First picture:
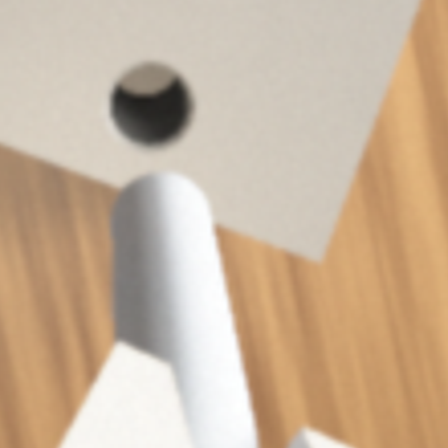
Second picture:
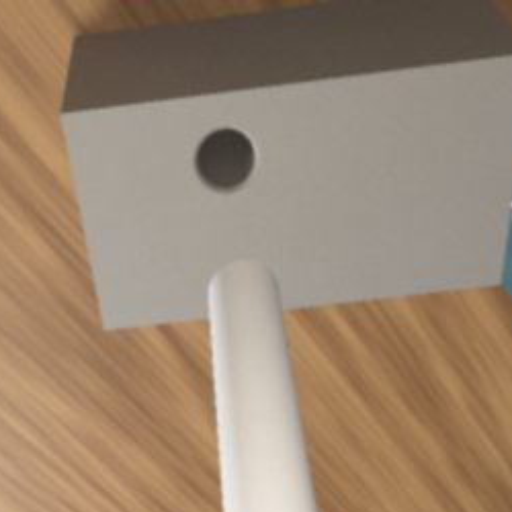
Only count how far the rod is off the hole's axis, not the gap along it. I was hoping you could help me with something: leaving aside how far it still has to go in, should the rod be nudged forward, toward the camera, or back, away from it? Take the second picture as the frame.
back
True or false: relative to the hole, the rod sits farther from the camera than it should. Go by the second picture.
False
